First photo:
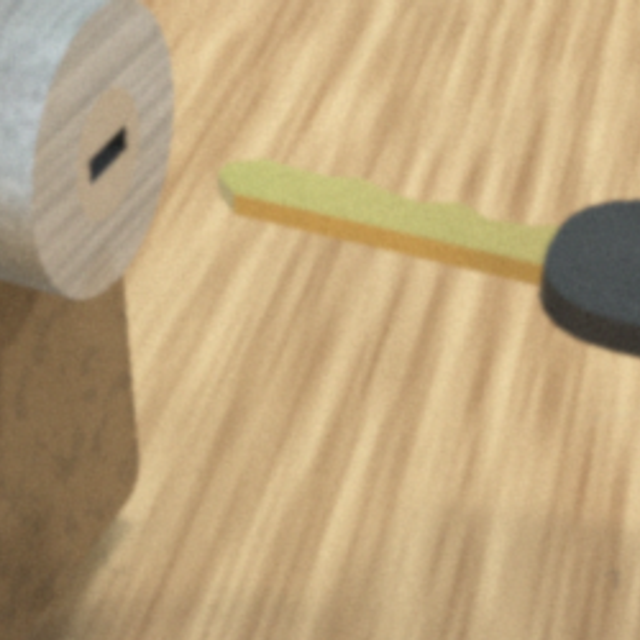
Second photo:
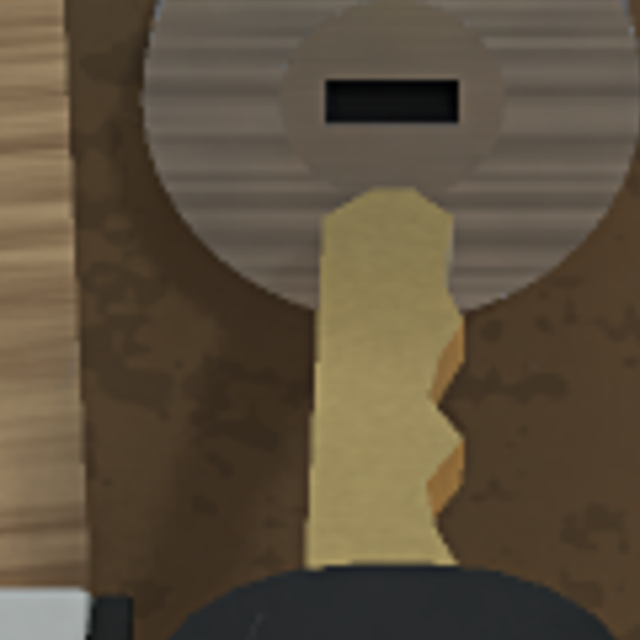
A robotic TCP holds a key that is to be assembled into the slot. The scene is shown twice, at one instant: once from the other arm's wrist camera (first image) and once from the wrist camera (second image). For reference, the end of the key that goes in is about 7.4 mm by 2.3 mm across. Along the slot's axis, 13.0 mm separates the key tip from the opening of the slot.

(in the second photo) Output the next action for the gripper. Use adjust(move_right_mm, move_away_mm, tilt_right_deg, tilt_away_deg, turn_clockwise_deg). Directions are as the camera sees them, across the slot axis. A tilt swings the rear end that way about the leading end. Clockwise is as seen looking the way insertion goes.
adjust(0.0, 0.2, 0, 0, 0)
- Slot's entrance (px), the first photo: [107, 154]
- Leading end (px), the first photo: [222, 179]
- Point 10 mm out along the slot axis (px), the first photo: [196, 174]
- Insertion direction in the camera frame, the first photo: [-0.90, -0.30, 0.32]
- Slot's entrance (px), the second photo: [392, 101]
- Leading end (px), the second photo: [392, 208]
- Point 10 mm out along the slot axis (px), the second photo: [392, 184]
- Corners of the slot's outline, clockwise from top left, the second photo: [325, 80], [459, 80], [458, 123], [326, 123]
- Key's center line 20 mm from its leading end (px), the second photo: [392, 420]
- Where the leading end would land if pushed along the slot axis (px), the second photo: [392, 99]
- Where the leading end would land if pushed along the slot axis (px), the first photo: [107, 152]
